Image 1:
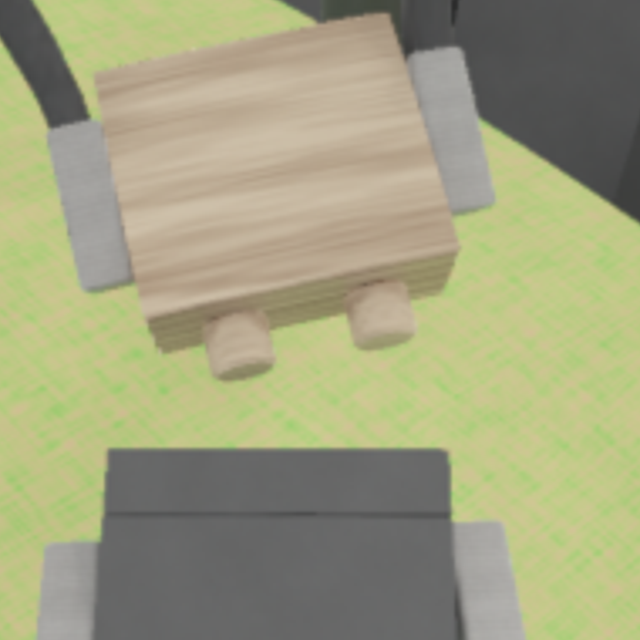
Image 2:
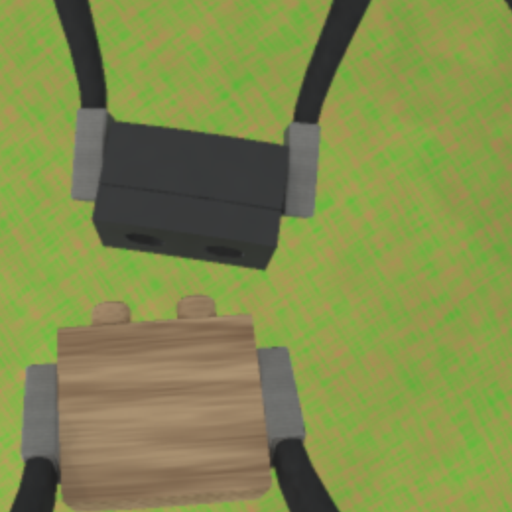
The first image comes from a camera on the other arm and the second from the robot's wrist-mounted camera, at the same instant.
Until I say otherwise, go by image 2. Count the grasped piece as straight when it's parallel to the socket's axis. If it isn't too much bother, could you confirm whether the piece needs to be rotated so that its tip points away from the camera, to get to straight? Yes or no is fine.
No

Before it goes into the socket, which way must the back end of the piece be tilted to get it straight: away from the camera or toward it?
The back end must be tilted 14° away from the camera.

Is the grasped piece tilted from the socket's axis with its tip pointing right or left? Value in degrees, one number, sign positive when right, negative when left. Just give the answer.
-13

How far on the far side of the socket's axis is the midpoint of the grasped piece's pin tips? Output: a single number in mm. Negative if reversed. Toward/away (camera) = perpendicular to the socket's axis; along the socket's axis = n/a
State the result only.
-5

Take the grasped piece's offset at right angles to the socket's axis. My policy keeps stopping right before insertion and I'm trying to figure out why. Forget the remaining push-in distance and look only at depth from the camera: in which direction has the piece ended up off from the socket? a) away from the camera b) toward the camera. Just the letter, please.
b

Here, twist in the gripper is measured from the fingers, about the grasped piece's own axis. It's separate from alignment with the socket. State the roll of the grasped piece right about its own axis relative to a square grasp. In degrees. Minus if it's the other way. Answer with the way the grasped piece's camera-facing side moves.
0
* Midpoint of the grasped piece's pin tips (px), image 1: (316, 356)
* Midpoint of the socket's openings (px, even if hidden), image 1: (280, 483)
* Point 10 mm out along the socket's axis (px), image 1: (281, 413)
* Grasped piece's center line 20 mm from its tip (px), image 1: (281, 217)
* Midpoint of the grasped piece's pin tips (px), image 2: (153, 304)
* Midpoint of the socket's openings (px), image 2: (183, 246)
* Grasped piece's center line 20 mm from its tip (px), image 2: (159, 390)
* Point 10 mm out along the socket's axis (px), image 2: (177, 287)
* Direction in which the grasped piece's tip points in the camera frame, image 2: [-0.07, -0.94, 0.32]
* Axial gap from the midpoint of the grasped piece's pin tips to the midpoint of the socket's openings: 16 mm
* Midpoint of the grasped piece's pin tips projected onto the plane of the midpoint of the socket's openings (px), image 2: (164, 237)
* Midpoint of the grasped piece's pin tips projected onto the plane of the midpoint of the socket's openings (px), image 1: (315, 468)

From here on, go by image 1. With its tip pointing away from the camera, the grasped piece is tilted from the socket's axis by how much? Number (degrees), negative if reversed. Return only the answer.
13

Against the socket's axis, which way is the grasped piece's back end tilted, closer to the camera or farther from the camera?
Closer
